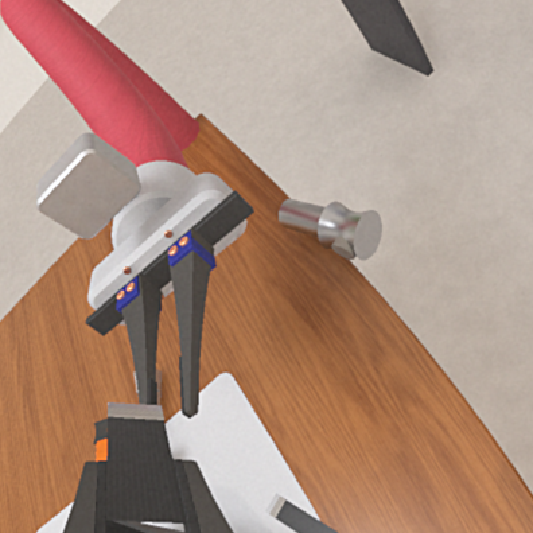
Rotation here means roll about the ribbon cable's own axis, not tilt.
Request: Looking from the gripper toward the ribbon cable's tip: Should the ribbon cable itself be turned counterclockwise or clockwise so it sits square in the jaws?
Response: counterclockwise

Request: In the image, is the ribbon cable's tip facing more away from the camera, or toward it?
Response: away

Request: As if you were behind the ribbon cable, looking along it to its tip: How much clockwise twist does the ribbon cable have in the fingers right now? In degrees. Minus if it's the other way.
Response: 4
